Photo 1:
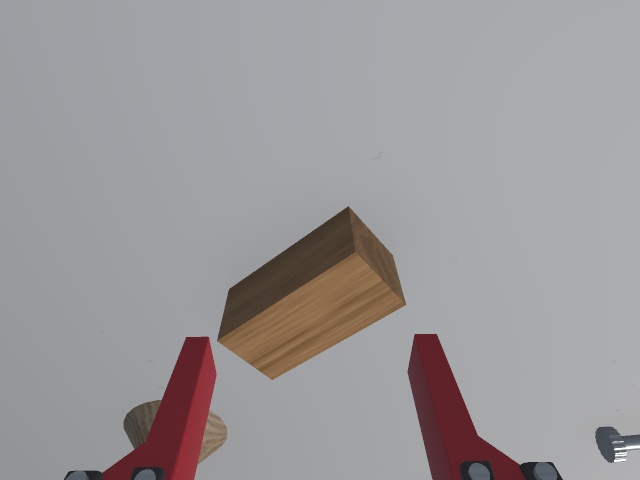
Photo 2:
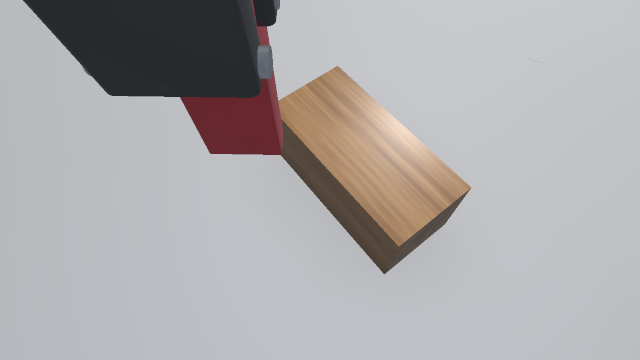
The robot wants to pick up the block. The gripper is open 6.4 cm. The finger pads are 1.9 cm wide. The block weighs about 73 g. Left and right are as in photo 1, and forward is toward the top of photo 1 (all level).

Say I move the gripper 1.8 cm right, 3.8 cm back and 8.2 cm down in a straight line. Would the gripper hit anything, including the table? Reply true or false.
true
